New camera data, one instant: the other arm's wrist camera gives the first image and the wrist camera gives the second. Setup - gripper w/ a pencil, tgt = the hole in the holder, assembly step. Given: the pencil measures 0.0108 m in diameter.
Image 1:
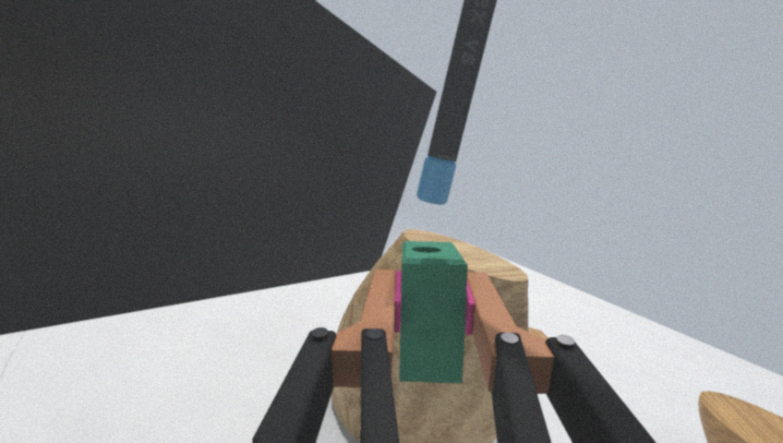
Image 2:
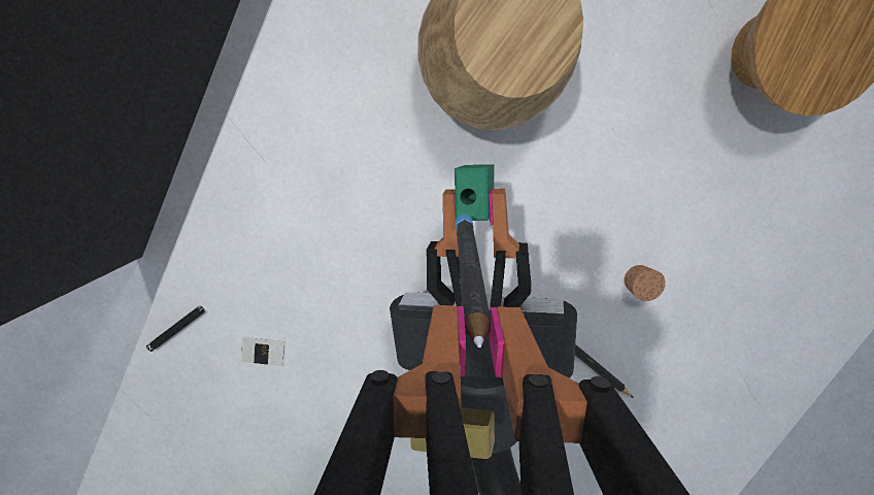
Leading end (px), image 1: (430, 201)
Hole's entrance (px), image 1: (426, 249)
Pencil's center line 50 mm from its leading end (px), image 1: (468, 47)
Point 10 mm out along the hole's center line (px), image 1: (427, 223)
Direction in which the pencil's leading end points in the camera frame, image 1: [-0.21, 0.95, 0.22]
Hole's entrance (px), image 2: (468, 196)
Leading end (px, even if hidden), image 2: (463, 221)
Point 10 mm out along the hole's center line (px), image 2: (465, 198)
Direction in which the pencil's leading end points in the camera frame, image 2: [0.03, -0.32, 0.95]
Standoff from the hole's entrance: 19.6 mm
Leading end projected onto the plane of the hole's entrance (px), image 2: (468, 216)
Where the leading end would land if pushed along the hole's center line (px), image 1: (429, 257)

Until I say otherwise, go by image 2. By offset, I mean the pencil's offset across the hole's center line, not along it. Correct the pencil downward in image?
No

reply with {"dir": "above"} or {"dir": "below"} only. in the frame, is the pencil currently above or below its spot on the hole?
{"dir": "below"}

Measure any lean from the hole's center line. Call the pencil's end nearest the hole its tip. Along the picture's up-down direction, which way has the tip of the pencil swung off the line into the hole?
Upward

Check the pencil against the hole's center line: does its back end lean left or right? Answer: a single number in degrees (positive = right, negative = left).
12

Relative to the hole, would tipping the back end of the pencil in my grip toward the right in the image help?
No
